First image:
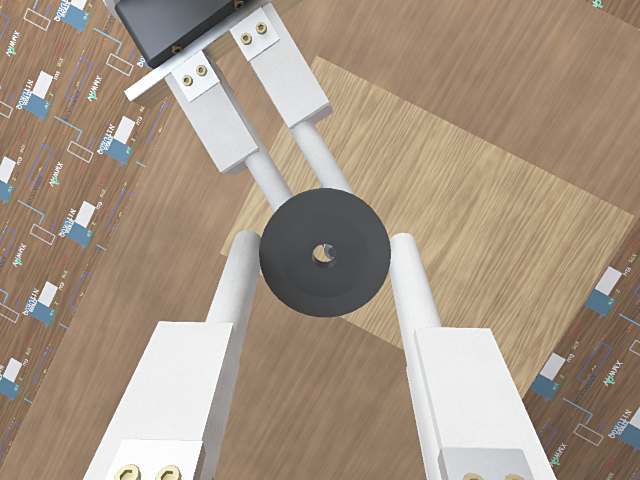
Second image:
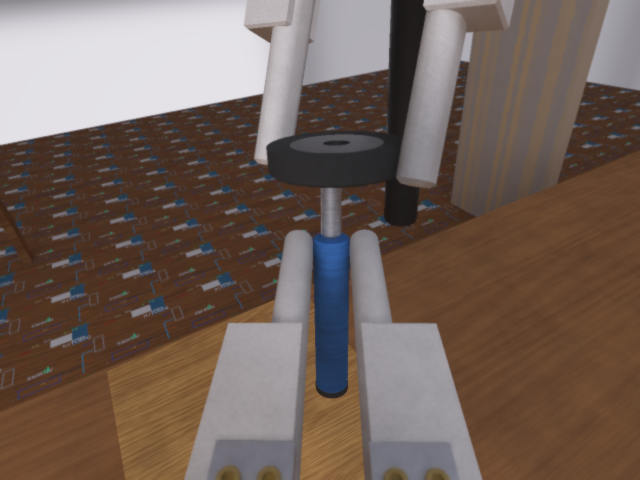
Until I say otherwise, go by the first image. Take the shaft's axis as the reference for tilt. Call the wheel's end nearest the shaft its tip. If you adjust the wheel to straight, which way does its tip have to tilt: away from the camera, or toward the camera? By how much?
Toward the camera, 3 degrees

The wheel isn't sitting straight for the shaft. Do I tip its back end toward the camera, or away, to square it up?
Away

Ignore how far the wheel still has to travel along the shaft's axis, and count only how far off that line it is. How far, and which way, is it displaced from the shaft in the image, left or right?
3 mm left

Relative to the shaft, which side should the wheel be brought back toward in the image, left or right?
Right

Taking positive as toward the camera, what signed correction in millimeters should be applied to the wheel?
-2 mm
